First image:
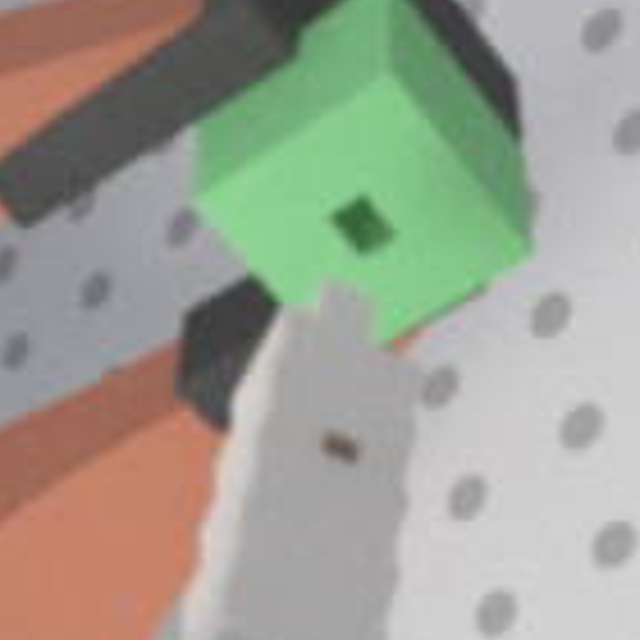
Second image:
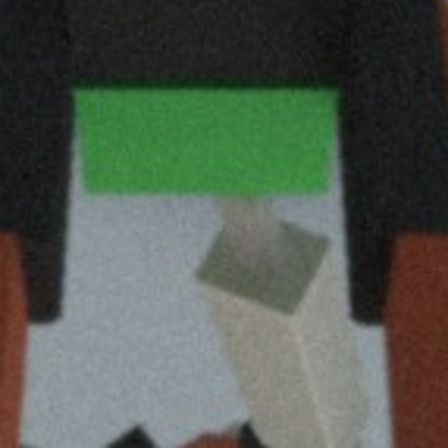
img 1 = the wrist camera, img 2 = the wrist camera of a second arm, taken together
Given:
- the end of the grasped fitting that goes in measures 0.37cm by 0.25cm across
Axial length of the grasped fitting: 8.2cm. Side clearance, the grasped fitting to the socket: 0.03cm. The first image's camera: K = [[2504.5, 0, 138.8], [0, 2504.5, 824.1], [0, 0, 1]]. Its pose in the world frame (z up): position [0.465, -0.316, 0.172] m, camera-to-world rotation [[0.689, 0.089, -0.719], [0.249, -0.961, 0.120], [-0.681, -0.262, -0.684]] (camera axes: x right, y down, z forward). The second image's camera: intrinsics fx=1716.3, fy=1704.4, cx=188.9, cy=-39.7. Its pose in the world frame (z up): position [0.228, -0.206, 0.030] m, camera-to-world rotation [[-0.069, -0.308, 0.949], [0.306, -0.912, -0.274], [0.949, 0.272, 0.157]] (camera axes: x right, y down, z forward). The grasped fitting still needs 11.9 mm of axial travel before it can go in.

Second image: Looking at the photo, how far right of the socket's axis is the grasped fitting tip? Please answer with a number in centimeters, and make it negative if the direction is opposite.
0.28

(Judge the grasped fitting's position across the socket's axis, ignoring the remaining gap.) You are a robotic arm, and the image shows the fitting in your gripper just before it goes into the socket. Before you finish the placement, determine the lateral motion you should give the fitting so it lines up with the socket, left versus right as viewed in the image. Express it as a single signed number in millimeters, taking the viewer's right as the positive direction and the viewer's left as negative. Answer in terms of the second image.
-2.8 mm

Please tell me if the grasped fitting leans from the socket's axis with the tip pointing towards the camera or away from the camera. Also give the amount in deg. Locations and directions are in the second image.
Towards, 1°

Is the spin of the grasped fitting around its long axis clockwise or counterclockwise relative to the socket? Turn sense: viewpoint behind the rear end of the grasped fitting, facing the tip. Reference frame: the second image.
Counterclockwise

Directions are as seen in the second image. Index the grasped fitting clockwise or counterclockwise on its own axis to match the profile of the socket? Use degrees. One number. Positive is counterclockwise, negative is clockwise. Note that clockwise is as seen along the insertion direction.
-28

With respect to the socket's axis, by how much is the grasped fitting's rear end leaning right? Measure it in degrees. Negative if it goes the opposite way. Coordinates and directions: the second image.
10
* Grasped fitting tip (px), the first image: (344, 301)
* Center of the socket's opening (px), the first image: (364, 228)
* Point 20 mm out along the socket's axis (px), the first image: (367, 409)
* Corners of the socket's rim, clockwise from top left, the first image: (328, 218), (364, 195), (399, 238), (364, 259)
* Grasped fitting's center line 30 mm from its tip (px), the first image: (299, 547)
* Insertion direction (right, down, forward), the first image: [0.05, -0.74, 0.67]
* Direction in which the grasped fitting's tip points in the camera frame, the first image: [0.15, -0.62, 0.77]
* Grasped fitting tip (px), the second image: (240, 187)
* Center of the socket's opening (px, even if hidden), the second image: (206, 103)
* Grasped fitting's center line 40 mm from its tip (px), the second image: (307, 401)
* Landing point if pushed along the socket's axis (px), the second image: (243, 100)
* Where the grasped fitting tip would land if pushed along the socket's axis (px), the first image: (343, 198)

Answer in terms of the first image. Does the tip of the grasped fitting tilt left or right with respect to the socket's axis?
Right

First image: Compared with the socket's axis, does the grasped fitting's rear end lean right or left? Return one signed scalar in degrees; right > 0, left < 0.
-5
